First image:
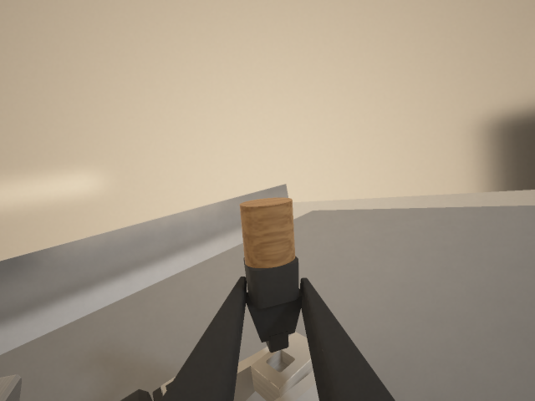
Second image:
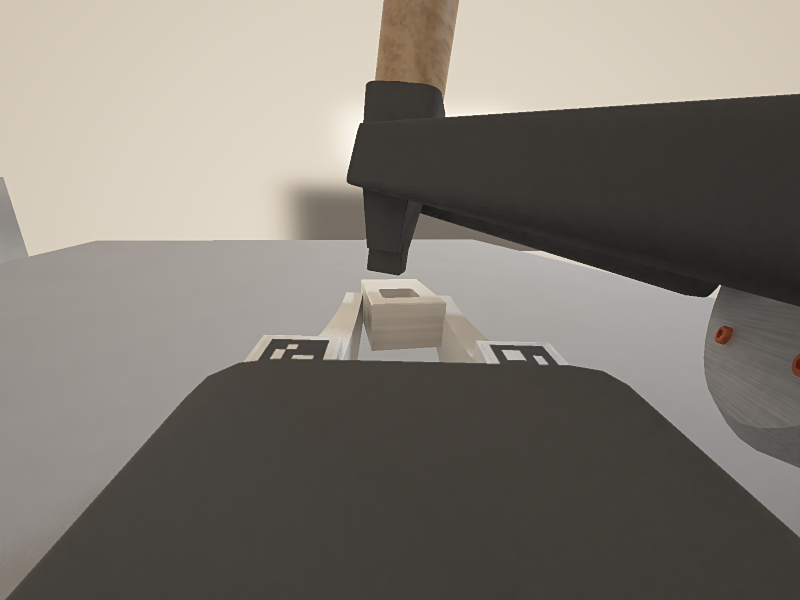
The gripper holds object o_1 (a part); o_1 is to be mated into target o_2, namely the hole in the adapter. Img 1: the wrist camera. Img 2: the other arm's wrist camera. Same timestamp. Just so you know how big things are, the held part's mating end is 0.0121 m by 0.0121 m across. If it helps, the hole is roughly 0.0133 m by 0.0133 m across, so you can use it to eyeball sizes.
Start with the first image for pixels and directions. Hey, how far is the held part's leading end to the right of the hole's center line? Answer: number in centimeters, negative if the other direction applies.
-0.1

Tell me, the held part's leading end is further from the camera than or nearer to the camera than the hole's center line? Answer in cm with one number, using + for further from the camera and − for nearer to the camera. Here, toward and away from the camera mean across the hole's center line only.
0.5

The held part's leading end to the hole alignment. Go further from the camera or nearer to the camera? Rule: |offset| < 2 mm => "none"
Nearer

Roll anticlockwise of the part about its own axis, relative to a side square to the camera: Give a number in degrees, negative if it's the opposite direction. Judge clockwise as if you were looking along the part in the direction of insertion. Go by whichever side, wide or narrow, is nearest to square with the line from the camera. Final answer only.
17

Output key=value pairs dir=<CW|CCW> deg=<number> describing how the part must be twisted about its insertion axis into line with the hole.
dir=CCW deg=24

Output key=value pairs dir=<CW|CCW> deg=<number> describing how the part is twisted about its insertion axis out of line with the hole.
dir=CW deg=24

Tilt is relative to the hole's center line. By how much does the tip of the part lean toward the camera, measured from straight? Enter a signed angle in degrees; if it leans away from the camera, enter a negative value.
-5°

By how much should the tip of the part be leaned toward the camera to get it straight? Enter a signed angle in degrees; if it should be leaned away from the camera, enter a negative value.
5°

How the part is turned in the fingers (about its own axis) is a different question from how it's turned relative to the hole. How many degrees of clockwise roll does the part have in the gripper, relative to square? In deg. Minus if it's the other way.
-18

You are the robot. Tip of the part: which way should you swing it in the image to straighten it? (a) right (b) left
a

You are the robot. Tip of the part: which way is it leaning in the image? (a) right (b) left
b
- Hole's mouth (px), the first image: (280, 360)
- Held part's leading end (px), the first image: (276, 343)
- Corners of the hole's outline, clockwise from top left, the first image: (264, 361), (280, 349), (296, 359), (280, 373)
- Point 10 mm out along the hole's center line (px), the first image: (278, 344)
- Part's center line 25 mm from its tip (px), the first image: (273, 306)
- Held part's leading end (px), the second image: (386, 270)
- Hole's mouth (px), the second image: (398, 292)
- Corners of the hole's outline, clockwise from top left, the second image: (377, 289), (411, 288), (420, 297), (383, 298)
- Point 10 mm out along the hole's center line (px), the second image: (399, 265)
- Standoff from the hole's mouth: 0.8 cm
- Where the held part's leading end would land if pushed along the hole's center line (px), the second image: (386, 291)
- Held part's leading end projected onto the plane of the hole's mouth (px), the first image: (278, 355)

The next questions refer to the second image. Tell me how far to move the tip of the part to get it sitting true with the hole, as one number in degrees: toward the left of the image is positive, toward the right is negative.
-6°
